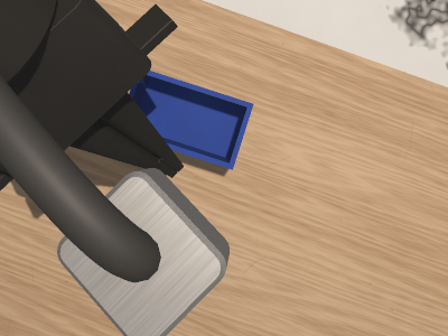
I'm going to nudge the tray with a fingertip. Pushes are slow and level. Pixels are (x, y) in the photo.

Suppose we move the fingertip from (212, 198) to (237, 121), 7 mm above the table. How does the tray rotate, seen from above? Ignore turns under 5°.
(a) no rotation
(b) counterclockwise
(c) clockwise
b
